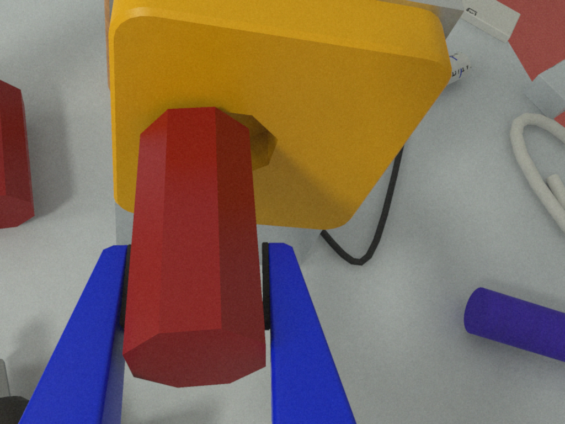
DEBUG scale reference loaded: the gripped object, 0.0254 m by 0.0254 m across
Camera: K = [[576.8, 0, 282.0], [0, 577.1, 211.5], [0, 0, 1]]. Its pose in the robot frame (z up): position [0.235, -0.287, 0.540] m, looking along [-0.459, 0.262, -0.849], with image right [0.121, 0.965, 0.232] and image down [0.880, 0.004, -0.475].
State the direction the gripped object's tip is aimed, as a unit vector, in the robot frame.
[-0.99, 0.07, -0.15]
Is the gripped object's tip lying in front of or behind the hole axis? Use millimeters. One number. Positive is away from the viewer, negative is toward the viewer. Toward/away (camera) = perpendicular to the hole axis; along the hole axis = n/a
-5
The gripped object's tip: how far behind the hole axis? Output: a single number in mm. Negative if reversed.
-5
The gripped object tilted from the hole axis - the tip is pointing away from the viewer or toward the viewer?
away
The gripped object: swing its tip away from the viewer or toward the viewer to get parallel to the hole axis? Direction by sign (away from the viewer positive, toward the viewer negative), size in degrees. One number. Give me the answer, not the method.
-9
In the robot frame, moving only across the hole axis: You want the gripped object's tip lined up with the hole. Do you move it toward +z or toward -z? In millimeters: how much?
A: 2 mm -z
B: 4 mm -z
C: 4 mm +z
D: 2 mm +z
B
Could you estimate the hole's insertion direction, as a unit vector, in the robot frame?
[-1.00, 0.09, 0.00]
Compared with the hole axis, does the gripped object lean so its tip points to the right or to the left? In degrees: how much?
2° left
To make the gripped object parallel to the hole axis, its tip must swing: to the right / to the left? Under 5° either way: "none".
none
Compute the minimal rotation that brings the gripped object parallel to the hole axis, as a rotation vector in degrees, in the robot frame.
[1, 9, -1]
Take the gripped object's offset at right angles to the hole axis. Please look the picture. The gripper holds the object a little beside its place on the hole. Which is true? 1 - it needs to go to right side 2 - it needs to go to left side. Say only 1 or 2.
1
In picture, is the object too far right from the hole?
No
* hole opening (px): (219, 146)
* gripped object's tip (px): (197, 146)
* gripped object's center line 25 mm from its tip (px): (197, 231)
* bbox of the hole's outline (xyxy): [161, 110, 276, 177]
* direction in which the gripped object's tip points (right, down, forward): [-0.09, -0.80, 0.60]
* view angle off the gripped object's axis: 46°
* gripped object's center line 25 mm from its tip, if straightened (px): (192, 240)
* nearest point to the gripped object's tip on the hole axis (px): (218, 159)
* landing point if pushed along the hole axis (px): (197, 133)
